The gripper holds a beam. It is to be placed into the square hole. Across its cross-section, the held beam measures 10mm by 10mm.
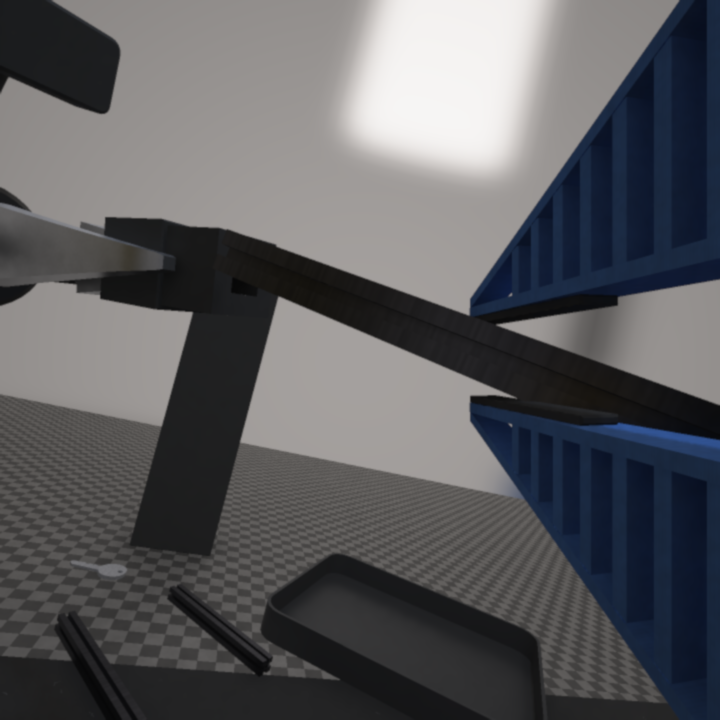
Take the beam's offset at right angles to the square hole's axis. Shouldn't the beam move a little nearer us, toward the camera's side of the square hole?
No
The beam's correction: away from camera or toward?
Away from the camera.
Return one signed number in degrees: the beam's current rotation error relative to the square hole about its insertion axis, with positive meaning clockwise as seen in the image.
9.1
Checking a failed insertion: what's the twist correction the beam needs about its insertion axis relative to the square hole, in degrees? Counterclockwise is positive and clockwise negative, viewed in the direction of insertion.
9.1°
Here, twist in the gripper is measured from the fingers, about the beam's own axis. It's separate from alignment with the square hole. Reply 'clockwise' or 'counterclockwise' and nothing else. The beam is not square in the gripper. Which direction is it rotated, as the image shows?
clockwise
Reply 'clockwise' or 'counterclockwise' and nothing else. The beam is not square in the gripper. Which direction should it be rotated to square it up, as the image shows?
counterclockwise
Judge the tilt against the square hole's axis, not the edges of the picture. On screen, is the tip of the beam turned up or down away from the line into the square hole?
up
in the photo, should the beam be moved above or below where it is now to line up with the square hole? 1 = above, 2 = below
2
